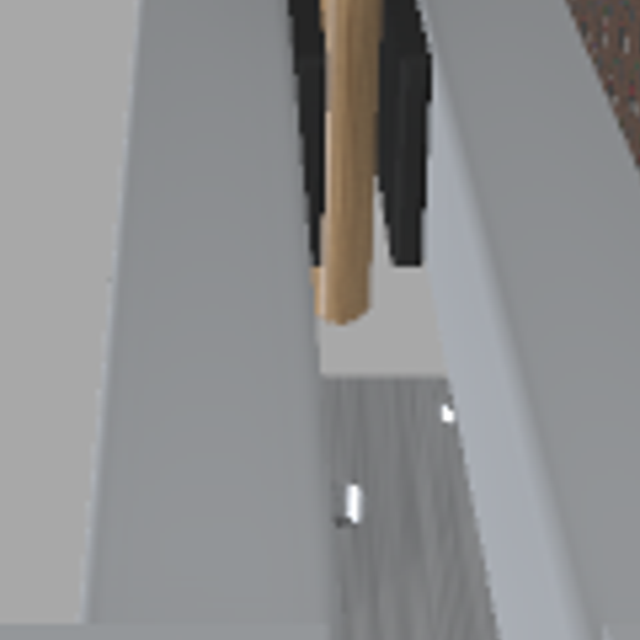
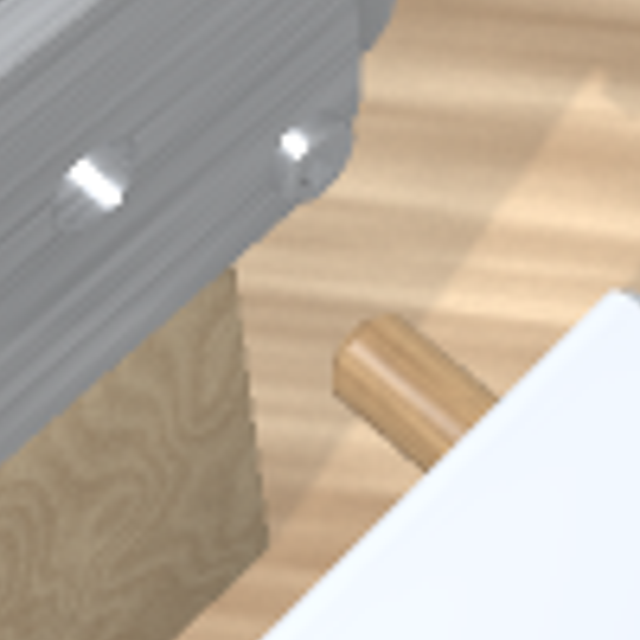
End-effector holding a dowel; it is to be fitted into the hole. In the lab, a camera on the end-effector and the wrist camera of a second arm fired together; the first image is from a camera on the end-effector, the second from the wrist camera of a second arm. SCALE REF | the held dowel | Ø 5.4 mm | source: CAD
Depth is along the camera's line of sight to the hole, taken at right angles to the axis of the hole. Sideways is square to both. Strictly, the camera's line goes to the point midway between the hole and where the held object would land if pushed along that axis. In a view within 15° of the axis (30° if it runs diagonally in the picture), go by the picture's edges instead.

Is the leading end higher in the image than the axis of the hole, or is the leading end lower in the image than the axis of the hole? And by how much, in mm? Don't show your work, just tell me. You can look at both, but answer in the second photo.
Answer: higher, 2.5 mm
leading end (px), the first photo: (338, 313)
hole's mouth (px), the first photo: (334, 504)
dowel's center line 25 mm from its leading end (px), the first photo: (346, 52)
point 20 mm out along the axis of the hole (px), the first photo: (340, 313)
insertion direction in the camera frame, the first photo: [0.00, 0.91, 0.41]
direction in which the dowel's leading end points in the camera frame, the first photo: [0.00, 0.91, 0.41]
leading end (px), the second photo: (356, 345)
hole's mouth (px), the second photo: (94, 185)
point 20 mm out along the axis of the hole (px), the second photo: (341, 398)
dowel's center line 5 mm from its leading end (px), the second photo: (421, 400)
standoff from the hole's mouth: 18.3 mm
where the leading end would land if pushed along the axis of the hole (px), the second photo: (131, 155)
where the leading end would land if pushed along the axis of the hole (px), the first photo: (333, 485)
